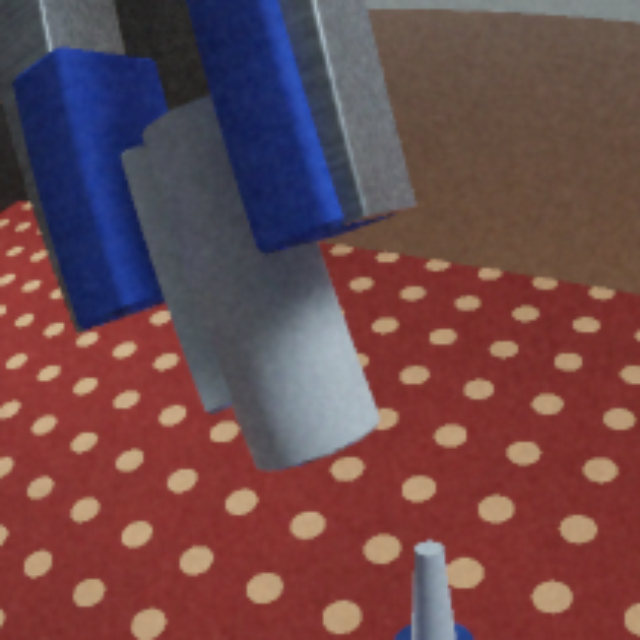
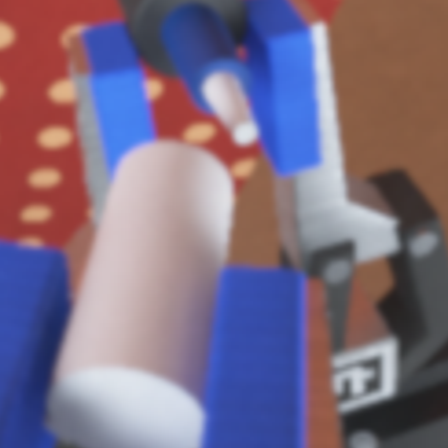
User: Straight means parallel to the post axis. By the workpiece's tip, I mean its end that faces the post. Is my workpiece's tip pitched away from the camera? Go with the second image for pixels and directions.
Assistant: Yes.
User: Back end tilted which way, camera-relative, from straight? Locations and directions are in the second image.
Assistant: Toward the camera.
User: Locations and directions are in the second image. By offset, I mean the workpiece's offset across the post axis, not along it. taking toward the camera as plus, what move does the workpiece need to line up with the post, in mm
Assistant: -3.9 mm
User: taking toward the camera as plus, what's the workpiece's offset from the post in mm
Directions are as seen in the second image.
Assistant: +3.9 mm
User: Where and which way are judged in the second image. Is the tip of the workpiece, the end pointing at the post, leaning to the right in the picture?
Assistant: Yes
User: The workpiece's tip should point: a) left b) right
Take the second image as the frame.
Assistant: a
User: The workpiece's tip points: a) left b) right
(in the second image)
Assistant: b
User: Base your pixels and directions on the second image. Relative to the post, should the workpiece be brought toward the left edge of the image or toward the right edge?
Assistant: It should be brought toward the right edge.
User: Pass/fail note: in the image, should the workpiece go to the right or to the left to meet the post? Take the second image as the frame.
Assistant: To the right
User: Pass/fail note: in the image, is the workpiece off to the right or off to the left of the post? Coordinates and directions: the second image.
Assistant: Off to the left
